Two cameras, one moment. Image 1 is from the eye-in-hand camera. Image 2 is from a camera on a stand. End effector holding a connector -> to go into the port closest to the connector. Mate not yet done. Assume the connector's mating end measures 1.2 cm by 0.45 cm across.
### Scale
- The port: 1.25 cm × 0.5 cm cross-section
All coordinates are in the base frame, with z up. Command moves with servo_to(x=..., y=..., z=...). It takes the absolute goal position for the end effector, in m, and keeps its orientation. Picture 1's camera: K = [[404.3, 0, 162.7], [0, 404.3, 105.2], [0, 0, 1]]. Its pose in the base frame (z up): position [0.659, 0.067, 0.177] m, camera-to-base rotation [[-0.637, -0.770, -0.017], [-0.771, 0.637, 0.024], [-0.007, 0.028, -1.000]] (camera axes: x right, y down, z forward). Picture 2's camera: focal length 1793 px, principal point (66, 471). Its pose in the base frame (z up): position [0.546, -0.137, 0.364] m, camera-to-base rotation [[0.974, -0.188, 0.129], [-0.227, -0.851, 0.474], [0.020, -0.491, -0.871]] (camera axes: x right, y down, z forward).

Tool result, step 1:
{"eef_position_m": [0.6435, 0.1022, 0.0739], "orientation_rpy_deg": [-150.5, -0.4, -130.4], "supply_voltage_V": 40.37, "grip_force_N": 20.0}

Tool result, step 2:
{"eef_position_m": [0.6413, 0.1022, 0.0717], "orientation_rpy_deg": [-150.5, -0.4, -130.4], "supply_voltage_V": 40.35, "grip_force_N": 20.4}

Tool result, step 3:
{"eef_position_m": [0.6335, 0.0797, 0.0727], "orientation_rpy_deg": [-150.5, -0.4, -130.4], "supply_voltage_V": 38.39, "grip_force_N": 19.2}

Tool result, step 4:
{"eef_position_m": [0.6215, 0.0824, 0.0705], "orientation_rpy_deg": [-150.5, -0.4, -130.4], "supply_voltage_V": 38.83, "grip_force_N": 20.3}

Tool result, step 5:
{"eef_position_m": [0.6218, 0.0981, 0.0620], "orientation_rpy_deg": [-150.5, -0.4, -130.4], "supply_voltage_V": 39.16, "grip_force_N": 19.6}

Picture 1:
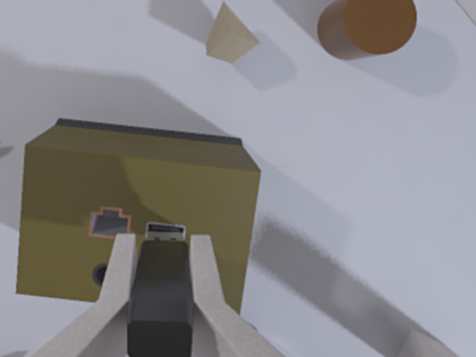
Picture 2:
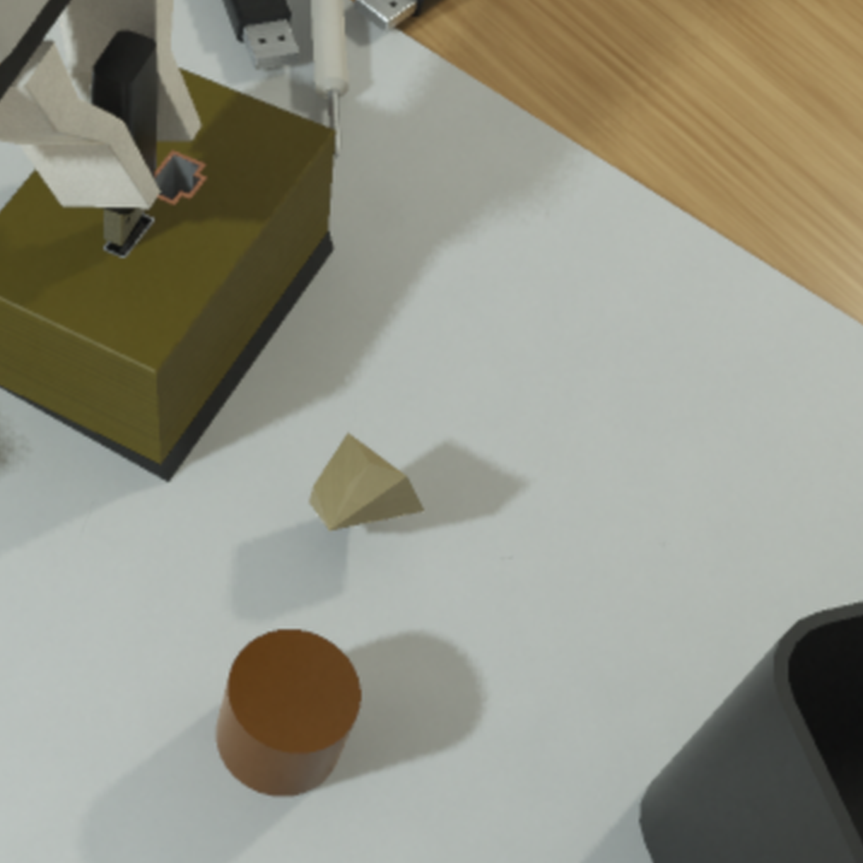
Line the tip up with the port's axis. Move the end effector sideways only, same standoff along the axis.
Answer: servo_to(x=0.6225, y=0.0975, z=0.0621)
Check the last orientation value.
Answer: [-150.5, -0.4, -130.4]
